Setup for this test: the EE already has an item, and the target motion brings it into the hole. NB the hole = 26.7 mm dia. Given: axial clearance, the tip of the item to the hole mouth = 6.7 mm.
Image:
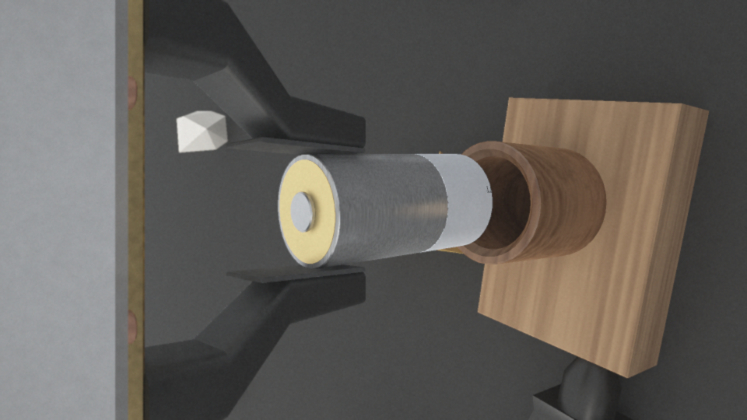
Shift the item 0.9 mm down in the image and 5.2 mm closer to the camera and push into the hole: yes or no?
No. Tilt the item's tail end 3° up in the image, pivoting on its tip. Then make that move, and guide it straight in.

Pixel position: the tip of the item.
(456, 200)

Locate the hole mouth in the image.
(486, 202)

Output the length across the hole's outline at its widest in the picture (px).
93

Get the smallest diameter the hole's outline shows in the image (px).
74

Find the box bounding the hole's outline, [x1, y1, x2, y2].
[451, 156, 526, 249]

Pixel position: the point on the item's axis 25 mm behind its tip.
(389, 205)

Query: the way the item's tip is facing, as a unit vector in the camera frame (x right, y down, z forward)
[0.78, -0.07, 0.62]

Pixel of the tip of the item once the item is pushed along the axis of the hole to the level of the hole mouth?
(472, 199)

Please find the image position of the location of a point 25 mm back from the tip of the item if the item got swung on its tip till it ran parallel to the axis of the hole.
(389, 200)
